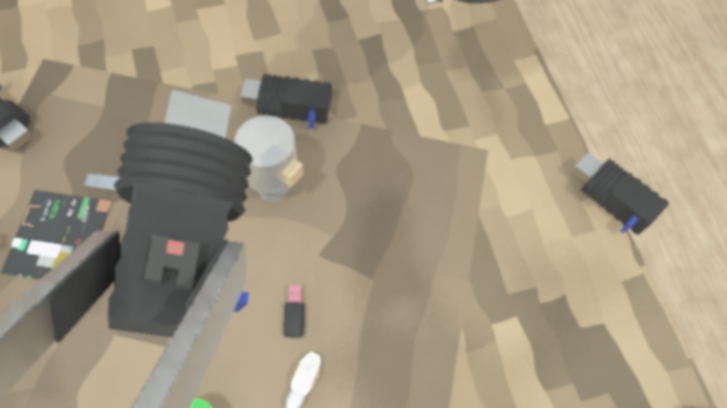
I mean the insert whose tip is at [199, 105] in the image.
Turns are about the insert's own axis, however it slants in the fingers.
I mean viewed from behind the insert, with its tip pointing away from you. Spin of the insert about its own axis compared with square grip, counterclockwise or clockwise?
Clockwise

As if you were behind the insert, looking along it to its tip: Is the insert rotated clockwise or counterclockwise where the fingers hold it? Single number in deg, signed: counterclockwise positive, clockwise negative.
-21

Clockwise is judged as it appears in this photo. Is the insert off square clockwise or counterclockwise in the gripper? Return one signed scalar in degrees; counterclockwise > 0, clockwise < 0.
-21

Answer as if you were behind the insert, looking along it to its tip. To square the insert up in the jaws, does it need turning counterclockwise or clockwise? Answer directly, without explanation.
Counterclockwise

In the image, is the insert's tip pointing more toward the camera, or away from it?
Away
